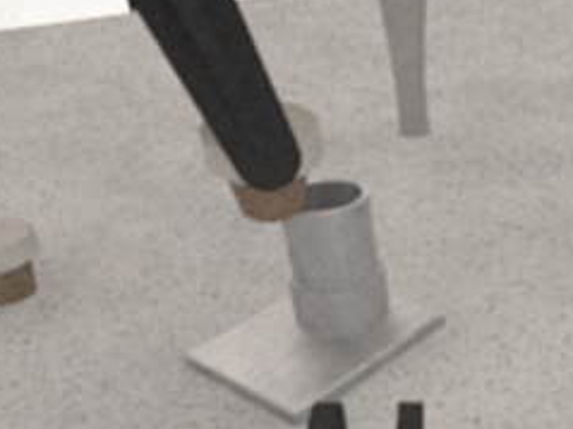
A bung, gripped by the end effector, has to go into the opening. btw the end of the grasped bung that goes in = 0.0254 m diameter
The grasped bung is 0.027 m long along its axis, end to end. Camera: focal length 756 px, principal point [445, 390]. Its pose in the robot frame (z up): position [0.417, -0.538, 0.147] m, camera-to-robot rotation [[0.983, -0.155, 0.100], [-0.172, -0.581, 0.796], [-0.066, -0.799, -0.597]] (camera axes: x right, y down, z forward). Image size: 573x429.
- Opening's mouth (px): [323, 195]
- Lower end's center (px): [272, 205]
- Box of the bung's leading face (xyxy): [240, 190, 303, 222]
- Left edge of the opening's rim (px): [283, 201]
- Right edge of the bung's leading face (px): [302, 203]
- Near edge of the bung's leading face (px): [274, 222]
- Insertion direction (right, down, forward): [0.07, 0.80, 0.60]
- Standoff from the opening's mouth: 2.0 mm
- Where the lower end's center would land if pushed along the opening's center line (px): [273, 211]
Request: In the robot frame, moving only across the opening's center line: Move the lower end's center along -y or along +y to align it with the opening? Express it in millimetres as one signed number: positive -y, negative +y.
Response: -8.3
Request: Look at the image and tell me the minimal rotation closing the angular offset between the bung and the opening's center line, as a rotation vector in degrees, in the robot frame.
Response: [-9, -4, 0]
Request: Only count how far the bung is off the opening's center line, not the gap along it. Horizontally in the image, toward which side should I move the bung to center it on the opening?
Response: The right.
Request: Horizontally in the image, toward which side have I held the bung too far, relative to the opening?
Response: The left.
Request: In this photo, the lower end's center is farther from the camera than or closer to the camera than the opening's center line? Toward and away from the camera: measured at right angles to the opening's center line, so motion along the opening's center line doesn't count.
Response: Closer
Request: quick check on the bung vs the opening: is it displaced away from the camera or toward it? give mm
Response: toward the camera, 7.4 mm
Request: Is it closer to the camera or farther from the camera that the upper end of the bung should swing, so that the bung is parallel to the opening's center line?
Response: Farther
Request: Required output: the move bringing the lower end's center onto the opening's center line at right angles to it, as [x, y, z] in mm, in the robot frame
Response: [16.4, 8.3, 0.0]
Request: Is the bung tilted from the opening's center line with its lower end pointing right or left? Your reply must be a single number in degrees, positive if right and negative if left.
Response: -3.6
